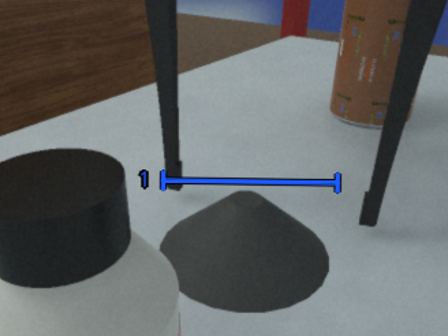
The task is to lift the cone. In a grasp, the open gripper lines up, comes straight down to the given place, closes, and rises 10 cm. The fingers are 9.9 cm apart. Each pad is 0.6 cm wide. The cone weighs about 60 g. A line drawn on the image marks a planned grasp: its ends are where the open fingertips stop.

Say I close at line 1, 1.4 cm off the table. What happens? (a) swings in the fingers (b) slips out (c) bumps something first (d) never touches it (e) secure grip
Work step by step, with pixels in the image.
Open fingertips: (163, 180) and (337, 182)
Way in: clear.
Between the pads: nothing. They close 1.8 cm to the side of it.
Answer: d
